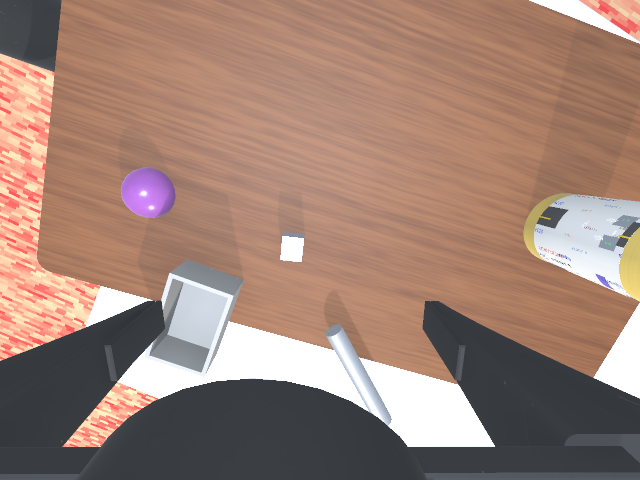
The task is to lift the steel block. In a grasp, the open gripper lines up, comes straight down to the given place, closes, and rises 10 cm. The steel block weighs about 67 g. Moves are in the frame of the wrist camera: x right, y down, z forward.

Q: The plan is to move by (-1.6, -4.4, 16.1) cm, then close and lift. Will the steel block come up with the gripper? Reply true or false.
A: false

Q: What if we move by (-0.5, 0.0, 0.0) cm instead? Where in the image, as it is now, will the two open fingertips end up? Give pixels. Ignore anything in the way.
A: (153, 314) and (412, 314)

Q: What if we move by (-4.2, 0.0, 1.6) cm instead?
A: (93, 306) and (323, 306)

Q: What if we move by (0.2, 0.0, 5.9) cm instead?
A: (216, 290) and (393, 291)

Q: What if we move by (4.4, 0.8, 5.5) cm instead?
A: (284, 304) and (465, 304)

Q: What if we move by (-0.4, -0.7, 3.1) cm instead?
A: (186, 286) and (395, 287)

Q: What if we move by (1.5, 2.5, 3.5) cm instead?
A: (226, 346) and (430, 346)

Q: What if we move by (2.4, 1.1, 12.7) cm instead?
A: (269, 290) and (400, 290)

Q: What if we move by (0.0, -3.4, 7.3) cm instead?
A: (220, 236) and (386, 236)
